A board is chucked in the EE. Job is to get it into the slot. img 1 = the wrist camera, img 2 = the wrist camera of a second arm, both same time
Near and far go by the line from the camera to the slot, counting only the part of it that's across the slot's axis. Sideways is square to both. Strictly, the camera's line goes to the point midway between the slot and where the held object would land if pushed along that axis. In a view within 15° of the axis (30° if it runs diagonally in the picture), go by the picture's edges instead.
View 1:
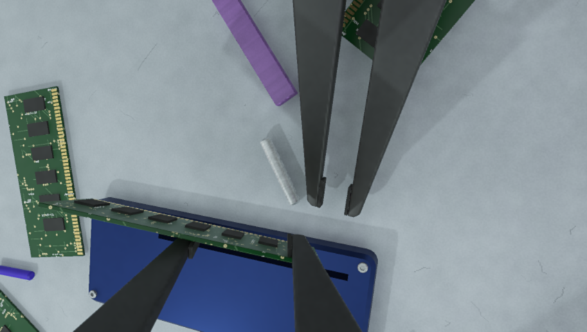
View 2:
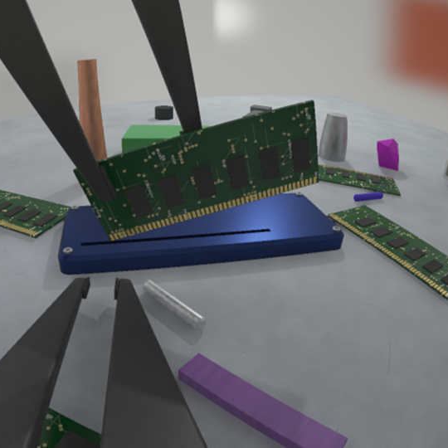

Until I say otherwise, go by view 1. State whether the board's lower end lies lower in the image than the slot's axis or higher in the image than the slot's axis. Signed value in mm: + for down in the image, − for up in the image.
-22.0
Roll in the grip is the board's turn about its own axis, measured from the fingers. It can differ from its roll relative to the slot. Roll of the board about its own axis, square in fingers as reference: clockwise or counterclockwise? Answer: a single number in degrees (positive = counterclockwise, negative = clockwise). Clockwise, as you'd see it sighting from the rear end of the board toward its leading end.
-12
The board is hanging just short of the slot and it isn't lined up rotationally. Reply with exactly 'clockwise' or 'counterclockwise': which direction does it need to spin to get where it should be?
counterclockwise
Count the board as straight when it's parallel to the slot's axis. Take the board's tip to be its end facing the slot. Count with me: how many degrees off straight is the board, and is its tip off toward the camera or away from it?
21 degrees, away from the camera.
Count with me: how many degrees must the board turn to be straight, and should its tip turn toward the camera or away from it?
21 degrees, toward the camera.
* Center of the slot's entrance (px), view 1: x=246, y=254
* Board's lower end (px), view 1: x=203, y=224
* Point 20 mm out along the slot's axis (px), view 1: x=227, y=268
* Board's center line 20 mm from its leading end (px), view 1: x=193, y=229
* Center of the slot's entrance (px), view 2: x=179, y=237
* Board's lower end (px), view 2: x=215, y=211
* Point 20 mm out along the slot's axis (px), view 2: x=180, y=201
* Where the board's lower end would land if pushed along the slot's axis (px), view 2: x=211, y=255
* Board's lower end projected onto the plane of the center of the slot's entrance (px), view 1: x=227, y=213
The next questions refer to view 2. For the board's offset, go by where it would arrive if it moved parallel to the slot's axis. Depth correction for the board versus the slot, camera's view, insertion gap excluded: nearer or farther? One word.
farther
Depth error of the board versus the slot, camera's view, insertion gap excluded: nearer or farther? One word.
nearer
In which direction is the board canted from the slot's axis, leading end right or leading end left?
Right
